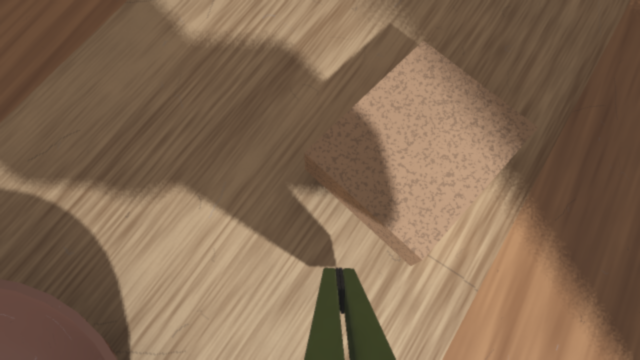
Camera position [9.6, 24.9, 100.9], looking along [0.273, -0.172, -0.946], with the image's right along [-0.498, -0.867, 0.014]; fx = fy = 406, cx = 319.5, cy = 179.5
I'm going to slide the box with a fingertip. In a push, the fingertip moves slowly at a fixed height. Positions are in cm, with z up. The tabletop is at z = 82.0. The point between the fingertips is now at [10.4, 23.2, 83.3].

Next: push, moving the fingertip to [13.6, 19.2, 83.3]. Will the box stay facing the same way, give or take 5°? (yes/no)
no

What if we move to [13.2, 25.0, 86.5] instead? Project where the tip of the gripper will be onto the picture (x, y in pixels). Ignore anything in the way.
[262, 227]

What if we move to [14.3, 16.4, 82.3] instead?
[413, 144]
